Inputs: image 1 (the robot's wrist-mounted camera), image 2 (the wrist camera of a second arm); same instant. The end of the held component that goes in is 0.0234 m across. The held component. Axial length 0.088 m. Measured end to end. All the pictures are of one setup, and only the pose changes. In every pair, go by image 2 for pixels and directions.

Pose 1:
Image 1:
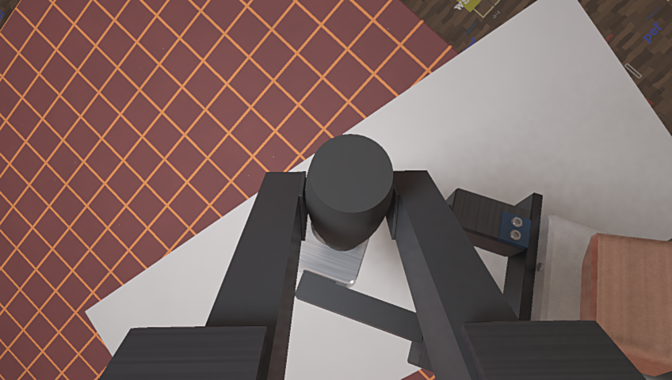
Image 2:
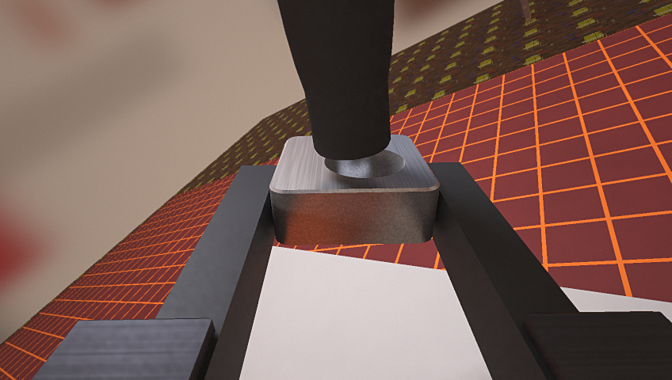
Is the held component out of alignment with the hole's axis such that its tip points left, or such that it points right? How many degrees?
Right, 6 degrees
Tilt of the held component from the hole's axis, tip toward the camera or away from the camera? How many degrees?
Away, 3 degrees
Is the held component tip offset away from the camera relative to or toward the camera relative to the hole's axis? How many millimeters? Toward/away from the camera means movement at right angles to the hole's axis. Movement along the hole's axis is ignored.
Toward, 6 mm
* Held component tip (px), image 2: [352, 144]

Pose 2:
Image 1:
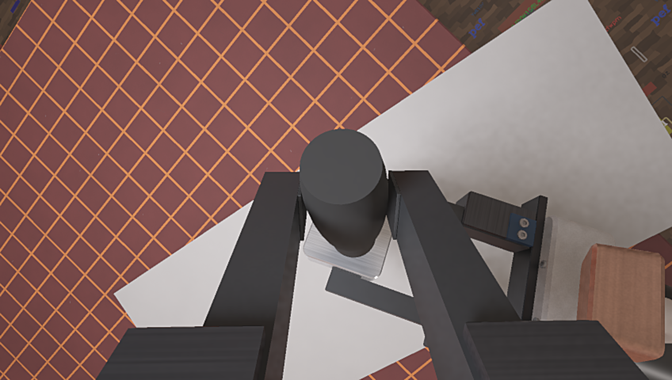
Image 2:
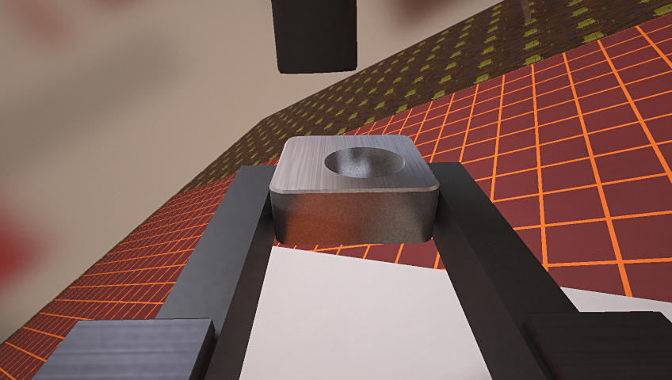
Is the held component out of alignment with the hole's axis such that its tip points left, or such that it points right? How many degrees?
Right, 1 degree
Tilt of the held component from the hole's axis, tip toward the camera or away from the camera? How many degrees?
Toward, 5 degrees
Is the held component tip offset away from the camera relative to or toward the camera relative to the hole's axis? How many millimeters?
Away, 1 mm
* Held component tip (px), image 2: [318, 71]

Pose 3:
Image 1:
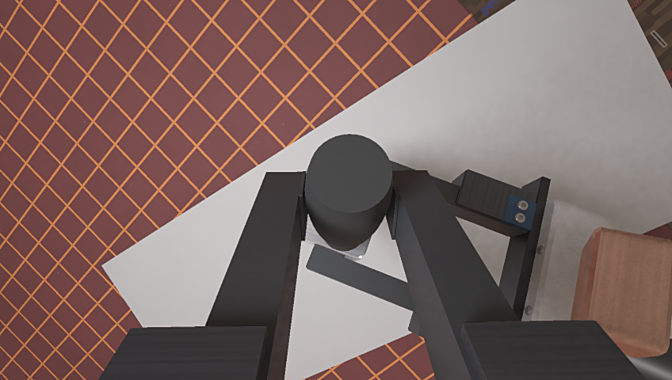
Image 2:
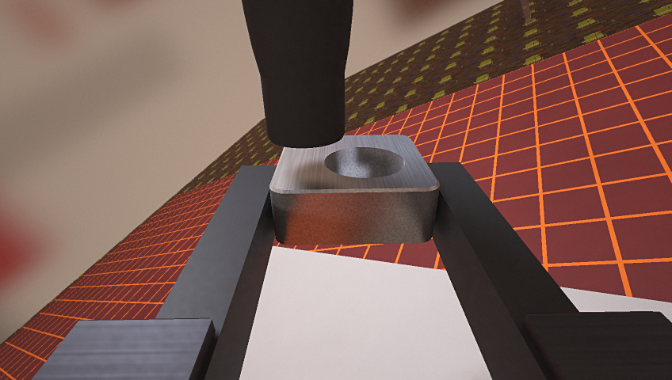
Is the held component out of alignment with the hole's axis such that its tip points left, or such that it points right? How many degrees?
0 degrees
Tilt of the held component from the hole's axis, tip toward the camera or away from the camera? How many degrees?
0 degrees
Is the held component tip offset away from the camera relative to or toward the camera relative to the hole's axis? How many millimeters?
Toward, 5 mm
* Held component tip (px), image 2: [306, 135]

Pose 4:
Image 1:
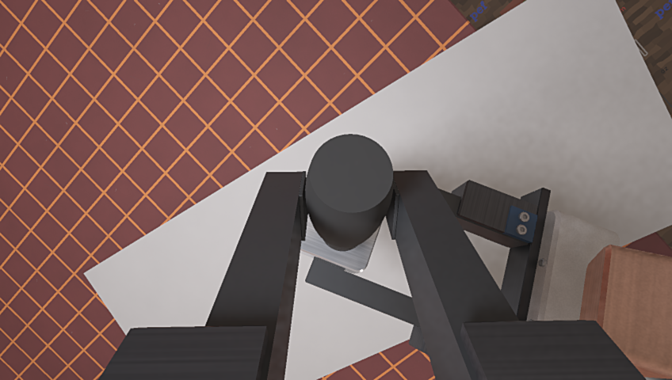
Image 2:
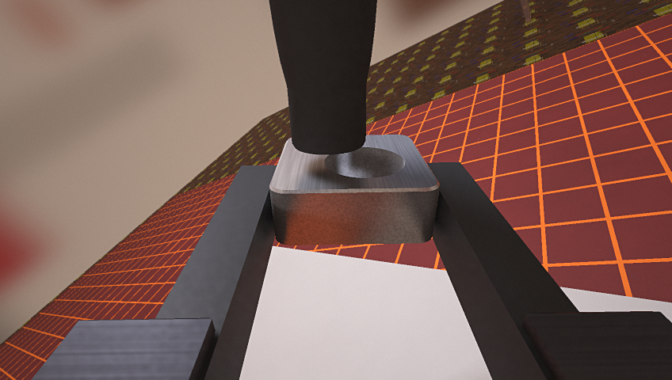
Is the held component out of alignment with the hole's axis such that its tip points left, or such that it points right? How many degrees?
Right, 1 degree
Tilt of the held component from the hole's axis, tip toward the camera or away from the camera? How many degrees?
Toward, 2 degrees
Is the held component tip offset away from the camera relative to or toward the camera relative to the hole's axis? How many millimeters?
Toward, 2 mm
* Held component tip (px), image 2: [329, 143]
